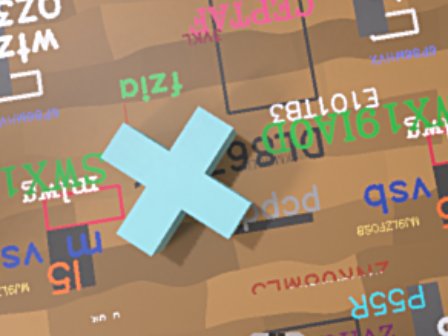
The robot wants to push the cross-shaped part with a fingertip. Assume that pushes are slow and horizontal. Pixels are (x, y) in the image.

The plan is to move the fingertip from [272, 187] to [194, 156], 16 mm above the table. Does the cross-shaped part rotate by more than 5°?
Yes
